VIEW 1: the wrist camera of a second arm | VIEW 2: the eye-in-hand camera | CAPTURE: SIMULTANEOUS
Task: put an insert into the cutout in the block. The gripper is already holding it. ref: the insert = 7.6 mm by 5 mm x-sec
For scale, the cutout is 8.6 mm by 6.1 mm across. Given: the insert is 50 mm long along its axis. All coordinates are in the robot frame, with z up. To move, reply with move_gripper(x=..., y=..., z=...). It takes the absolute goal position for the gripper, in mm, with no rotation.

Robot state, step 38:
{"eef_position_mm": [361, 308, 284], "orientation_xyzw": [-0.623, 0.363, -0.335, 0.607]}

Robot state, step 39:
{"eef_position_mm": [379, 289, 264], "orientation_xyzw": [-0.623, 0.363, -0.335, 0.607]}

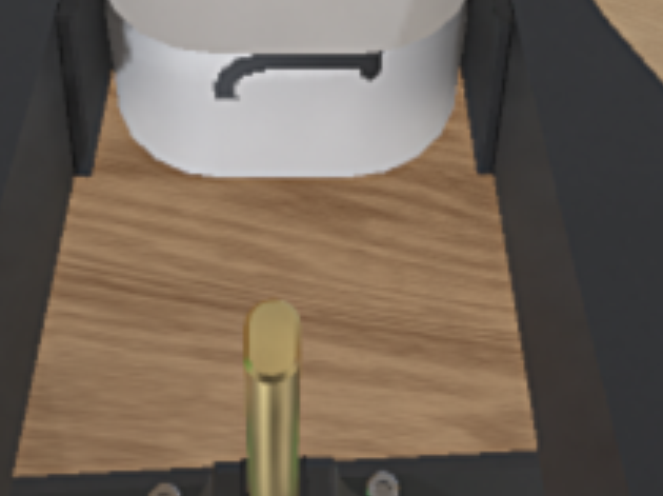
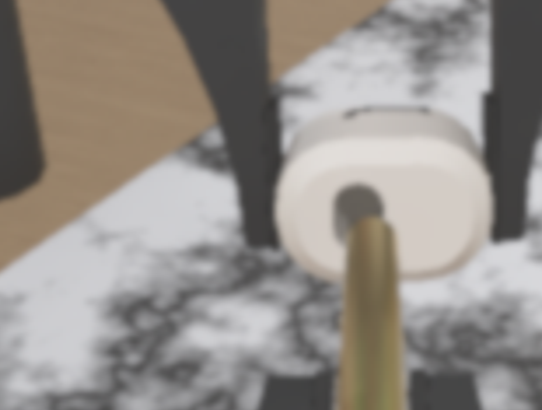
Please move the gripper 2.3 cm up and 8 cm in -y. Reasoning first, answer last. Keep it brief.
Now at [379, 289, 264]
Move by [0, -80, 23]
x: 379 + 0 = 379
y: 289 - 80 = 209
z: 264 + 23 = 287
Answer: move_gripper(x=379, y=209, z=287)
